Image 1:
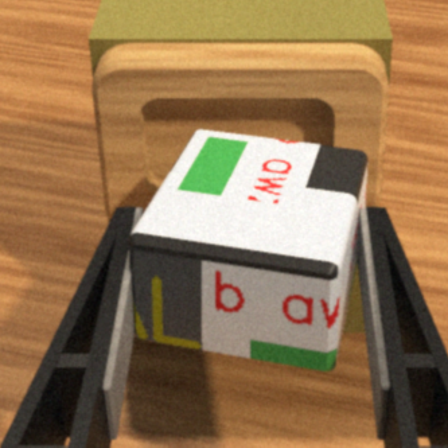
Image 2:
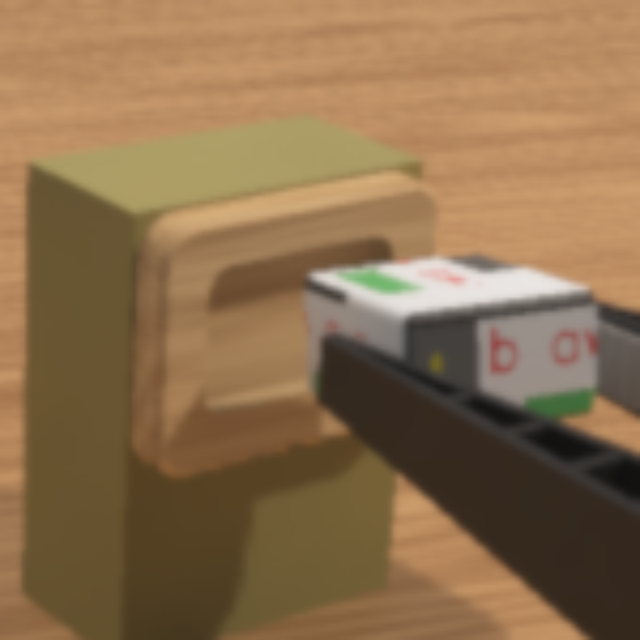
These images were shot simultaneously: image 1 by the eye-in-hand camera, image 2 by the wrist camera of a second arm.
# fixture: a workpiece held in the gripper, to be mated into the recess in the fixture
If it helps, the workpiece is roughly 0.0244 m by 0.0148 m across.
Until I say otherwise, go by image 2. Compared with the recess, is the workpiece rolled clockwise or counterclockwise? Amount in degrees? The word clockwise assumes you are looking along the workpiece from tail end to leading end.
0°
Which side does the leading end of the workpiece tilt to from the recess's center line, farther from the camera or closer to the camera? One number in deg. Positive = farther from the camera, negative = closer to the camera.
16
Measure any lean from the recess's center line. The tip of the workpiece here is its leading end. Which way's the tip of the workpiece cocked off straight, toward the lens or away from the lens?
Away
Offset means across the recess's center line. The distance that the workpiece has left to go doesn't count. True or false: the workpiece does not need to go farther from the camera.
True
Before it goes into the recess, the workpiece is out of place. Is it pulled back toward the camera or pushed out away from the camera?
Pushed out
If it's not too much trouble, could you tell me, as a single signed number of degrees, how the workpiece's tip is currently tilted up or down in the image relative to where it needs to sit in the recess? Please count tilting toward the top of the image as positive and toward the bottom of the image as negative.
-2°
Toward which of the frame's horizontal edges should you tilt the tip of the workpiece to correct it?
Toward the top edge
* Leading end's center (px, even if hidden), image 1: (279, 183)
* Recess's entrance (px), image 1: (237, 150)
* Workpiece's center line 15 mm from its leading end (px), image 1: (253, 246)
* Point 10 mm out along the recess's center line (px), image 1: (235, 195)
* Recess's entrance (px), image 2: (300, 323)
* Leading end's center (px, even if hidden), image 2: (393, 322)
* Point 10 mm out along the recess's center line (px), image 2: (351, 349)
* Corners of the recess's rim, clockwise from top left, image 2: (209, 269), (395, 232), (384, 374), (202, 418)
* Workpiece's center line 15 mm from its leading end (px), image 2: (453, 346)
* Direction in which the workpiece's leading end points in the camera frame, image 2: [-0.35, -0.23, 0.91]
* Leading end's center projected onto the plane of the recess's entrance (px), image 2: (340, 296)
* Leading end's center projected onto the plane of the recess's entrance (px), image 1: (278, 137)
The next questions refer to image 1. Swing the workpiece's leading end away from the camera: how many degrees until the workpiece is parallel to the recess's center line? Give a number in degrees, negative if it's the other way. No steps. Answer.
-9
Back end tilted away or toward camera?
toward
